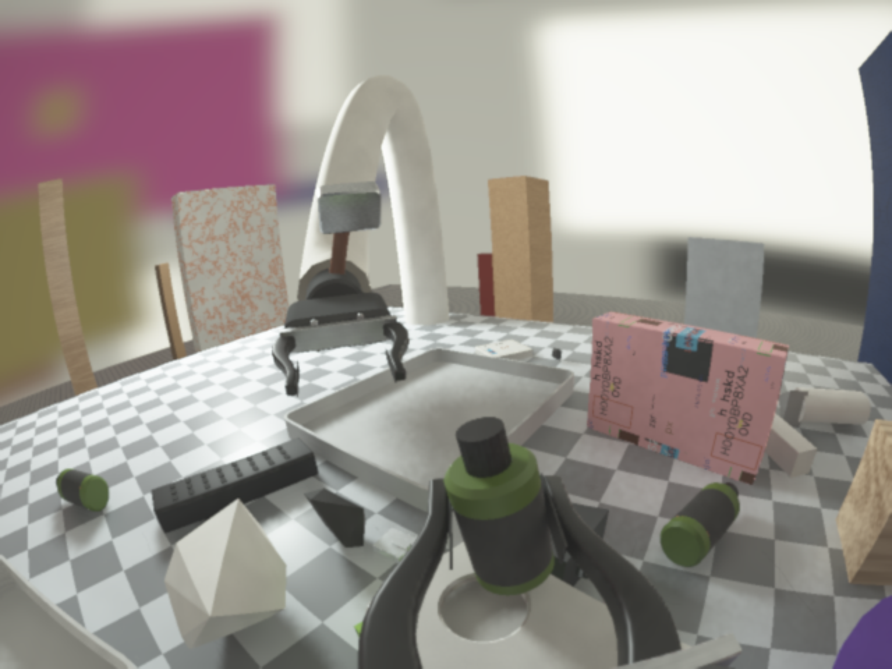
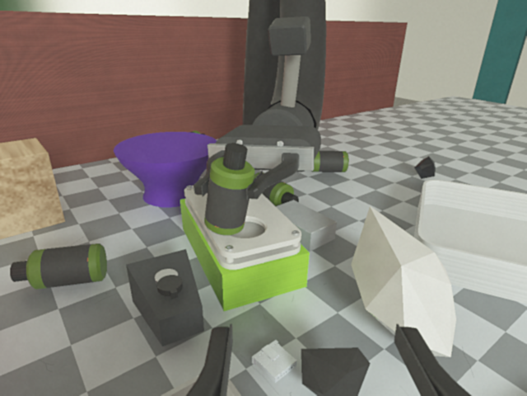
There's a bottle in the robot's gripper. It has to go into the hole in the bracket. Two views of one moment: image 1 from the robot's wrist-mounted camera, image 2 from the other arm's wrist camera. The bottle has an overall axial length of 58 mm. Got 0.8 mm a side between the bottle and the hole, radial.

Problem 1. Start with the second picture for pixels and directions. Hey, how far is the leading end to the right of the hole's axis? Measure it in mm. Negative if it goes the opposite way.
-15

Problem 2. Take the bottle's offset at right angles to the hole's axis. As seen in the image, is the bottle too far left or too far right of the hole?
Too far left

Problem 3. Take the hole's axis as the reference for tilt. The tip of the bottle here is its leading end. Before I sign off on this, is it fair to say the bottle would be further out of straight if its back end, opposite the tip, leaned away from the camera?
No

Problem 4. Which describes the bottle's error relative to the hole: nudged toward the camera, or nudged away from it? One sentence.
It's nudged toward the camera.

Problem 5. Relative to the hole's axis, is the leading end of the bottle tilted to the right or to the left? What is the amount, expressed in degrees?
Left, 9 degrees
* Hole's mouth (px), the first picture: (484, 605)
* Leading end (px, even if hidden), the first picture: (515, 568)
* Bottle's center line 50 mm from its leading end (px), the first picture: (485, 453)
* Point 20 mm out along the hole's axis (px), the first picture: (483, 568)
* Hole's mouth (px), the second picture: (245, 226)
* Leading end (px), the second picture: (223, 224)
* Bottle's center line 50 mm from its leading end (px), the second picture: (234, 159)
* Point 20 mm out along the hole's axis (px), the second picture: (245, 201)
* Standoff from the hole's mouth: 5 mm
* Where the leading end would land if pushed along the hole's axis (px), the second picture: (224, 231)
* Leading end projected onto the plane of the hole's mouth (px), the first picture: (514, 578)

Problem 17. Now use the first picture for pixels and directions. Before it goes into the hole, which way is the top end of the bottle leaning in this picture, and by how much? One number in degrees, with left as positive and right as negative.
11°

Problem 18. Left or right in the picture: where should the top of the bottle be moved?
Right
